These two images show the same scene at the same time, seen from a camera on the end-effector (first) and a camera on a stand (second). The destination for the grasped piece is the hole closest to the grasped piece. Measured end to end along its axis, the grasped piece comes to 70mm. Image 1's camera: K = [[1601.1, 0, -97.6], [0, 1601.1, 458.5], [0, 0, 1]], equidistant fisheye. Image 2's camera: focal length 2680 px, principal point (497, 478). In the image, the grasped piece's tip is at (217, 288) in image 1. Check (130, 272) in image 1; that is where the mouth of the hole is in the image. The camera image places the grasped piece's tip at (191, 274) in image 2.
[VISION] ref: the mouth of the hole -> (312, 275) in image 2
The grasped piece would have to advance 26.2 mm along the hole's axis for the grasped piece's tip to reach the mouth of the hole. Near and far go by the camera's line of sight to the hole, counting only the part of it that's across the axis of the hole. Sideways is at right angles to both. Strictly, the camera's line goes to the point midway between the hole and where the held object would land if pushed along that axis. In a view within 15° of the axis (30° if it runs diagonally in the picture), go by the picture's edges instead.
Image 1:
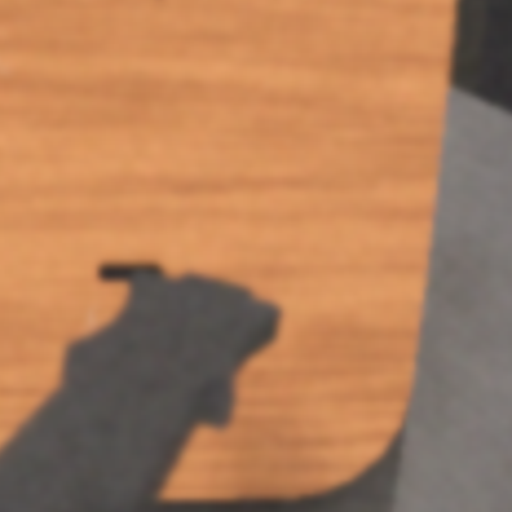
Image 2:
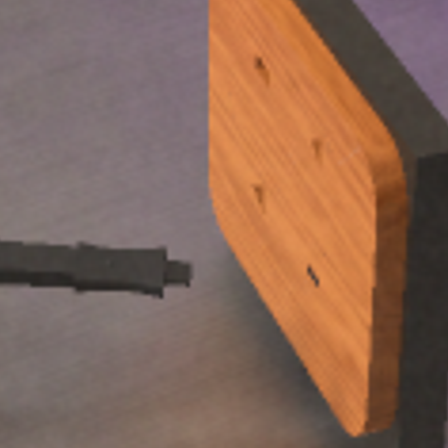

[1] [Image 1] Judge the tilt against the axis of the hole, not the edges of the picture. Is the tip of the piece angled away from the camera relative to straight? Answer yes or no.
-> yes
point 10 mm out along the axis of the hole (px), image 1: (145, 310)
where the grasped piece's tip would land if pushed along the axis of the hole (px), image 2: (319, 249)
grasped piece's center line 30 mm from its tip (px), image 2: (31, 264)
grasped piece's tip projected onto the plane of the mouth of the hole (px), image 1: (165, 190)
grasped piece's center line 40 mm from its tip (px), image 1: (64, 500)
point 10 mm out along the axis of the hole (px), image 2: (265, 285)
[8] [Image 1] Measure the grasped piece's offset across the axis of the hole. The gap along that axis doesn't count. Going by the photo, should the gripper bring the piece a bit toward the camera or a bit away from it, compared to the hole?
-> A bit away from the camera, 6.0 mm.
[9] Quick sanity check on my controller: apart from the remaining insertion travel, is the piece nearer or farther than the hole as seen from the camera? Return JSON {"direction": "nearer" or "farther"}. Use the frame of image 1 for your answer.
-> {"direction": "nearer"}
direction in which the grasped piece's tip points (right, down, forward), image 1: [0.38, -0.39, 0.84]
